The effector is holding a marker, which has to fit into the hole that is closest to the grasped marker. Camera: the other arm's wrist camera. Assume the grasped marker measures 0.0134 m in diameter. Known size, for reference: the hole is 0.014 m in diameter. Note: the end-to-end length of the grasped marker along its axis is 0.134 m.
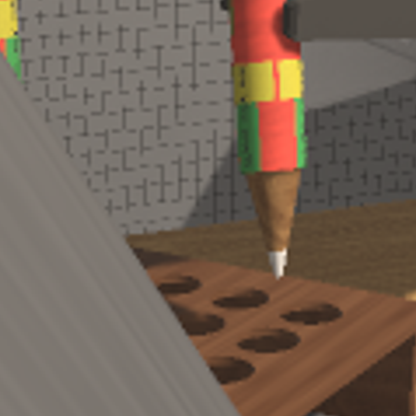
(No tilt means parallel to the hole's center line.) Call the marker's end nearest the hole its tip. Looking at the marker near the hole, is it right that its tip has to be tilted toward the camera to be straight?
No
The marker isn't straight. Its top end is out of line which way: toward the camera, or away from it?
away
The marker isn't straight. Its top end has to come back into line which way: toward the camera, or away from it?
toward
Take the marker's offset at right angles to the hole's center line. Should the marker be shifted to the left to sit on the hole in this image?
Yes
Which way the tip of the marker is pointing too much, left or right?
It points too much to the right.
